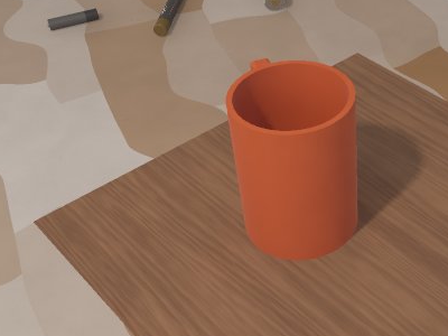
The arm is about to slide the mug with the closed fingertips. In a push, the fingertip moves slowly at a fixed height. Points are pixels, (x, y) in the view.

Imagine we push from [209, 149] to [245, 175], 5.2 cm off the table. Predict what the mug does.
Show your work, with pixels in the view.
In the view, it goes mostly right.
The center of mass is at [293, 162]. Projected to the push's height, it's at [292, 151].
The push's line passes below the center of mass.
Pushing right, below the center of mass, turns it counterclockwise.
Answer: It slides, and turns counterclockwise by about 20° (seen from above).
